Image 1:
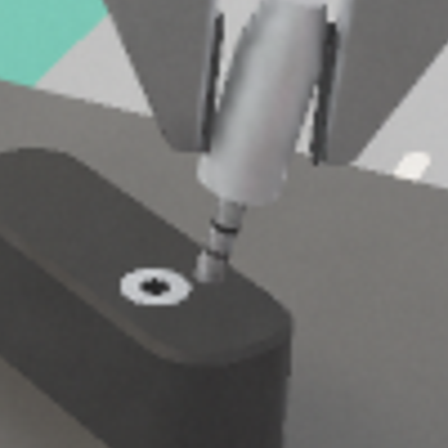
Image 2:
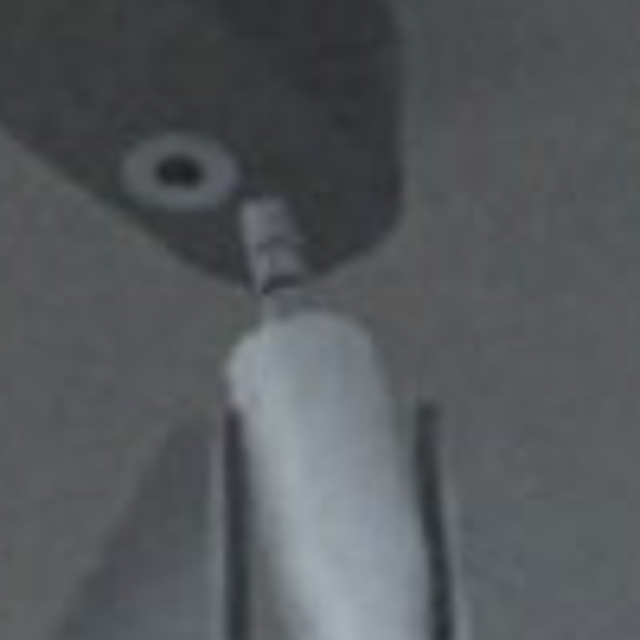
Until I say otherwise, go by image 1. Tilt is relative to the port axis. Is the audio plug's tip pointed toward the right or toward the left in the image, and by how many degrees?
Toward the left, 12°
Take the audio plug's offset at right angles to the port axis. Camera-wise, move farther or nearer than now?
Farther
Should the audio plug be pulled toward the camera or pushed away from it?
pushed
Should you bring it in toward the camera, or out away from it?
Out away from it
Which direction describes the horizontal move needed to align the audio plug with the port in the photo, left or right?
Left
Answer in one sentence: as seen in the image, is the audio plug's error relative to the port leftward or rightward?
Its error is rightward.
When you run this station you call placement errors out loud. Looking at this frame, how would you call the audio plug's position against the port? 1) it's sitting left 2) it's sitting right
2
